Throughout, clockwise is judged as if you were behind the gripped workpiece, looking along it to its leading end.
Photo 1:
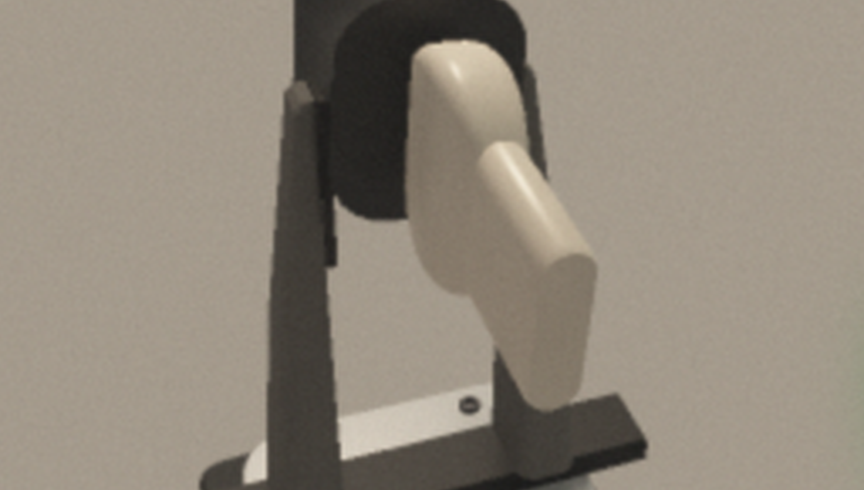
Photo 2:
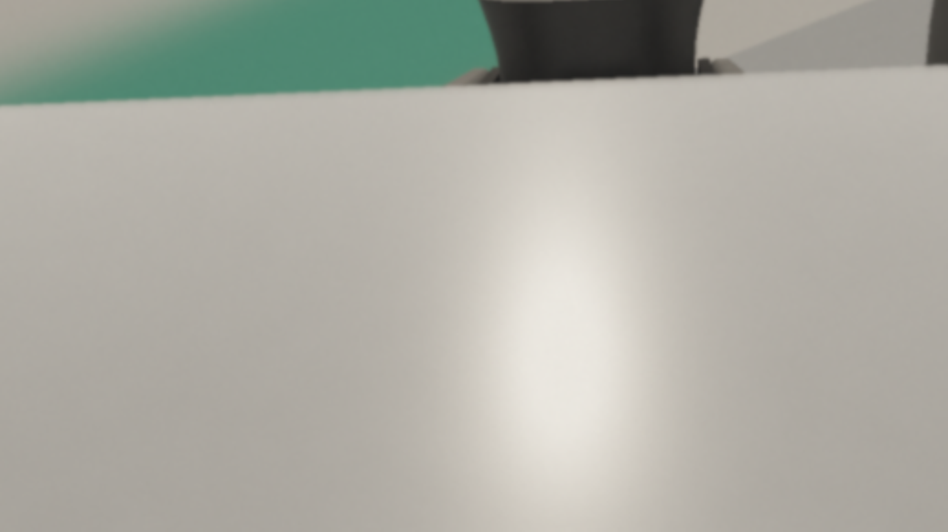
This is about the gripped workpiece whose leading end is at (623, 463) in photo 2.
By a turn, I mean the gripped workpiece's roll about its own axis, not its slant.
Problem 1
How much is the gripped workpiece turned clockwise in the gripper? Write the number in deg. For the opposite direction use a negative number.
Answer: -4
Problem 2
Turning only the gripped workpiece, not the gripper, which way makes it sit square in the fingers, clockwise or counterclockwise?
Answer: clockwise
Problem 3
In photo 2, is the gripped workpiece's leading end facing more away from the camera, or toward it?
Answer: away
